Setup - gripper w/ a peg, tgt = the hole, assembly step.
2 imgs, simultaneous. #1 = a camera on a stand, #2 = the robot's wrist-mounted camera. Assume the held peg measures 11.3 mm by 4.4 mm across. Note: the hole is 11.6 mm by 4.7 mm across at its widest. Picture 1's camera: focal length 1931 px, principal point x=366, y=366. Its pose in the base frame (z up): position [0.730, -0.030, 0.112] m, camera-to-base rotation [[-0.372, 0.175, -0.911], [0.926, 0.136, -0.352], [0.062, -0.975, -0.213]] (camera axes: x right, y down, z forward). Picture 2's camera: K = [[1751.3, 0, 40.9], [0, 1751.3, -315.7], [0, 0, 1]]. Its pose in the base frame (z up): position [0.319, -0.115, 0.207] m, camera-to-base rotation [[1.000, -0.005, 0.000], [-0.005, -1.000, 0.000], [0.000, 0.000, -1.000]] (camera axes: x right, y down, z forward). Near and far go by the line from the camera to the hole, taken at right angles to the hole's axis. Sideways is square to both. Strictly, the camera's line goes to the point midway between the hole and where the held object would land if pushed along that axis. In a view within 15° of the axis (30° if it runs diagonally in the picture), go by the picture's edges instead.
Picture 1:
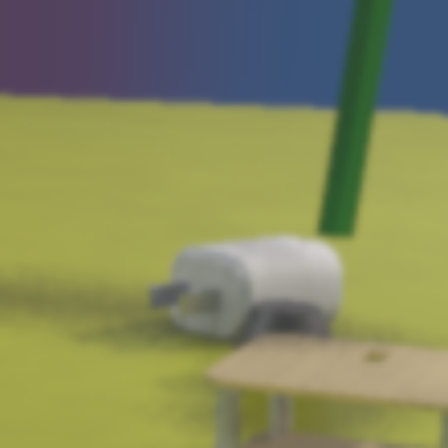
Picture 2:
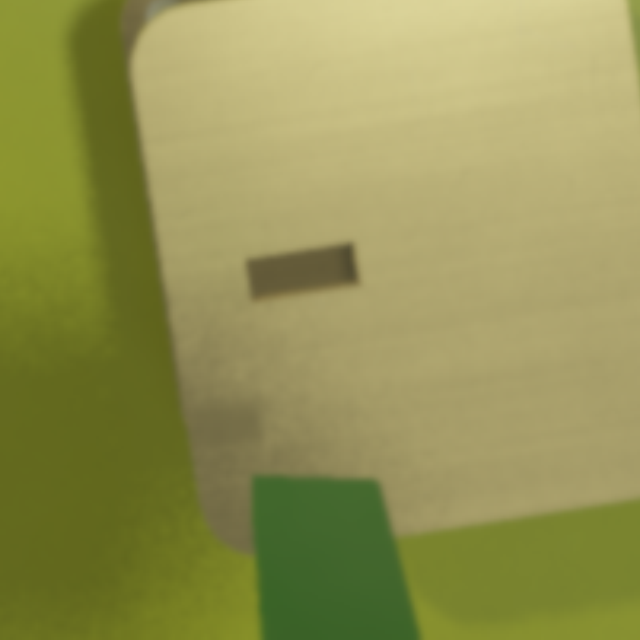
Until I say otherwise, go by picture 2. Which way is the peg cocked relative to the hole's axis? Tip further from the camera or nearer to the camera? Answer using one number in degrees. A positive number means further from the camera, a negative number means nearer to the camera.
6
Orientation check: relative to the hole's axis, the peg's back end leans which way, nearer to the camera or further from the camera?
Nearer
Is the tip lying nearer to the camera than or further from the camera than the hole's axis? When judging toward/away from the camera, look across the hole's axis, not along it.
Further
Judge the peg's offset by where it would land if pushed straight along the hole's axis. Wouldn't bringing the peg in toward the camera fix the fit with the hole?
Yes
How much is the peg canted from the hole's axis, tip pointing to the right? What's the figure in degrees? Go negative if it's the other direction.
3
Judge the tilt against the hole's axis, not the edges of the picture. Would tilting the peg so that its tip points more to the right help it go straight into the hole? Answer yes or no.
no
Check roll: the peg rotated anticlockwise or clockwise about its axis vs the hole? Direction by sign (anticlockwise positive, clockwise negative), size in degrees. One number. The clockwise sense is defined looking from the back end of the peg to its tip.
-9
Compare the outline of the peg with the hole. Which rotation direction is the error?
Clockwise
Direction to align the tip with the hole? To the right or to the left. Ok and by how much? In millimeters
Right, 6.8 mm
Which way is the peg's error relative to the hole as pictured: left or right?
Left
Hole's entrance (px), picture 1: x=375, y=356
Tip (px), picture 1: x=335, y=236
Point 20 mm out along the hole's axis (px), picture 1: x=381, y=266
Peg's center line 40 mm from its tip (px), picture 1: x=365, y=53
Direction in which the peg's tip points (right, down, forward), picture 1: [-0.17, 0.97, 0.16]
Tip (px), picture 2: x=315, y=501
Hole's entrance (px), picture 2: x=302, y=272
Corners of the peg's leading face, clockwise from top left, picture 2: x=251, y=473, x=379, y=478, x=379, y=529, x=252, y=524
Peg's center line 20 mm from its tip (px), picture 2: x=332, y=600
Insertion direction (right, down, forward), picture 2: [0.00, 0.00, 1.00]
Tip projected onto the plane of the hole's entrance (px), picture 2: x=278, y=390
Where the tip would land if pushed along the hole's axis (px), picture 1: x=328, y=347
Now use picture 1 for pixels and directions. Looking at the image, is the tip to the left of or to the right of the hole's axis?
Left
